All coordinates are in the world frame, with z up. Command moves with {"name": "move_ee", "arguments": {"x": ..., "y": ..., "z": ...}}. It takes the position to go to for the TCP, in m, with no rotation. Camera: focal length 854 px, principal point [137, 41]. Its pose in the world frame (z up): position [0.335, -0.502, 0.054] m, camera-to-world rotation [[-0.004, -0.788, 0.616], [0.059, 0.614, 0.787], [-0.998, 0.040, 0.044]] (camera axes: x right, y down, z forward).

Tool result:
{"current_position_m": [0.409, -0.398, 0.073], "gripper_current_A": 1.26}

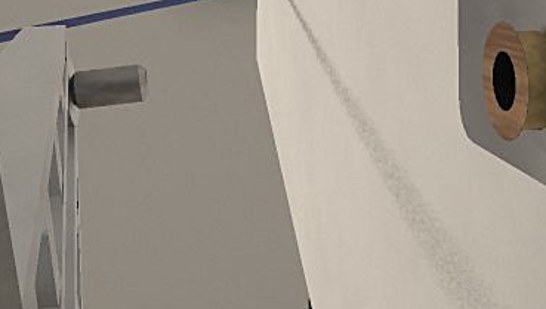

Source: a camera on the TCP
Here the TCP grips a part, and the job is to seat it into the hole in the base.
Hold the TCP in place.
{"name": "move_ee", "arguments": {"x": 0.409, "y": -0.398, "z": 0.073}}
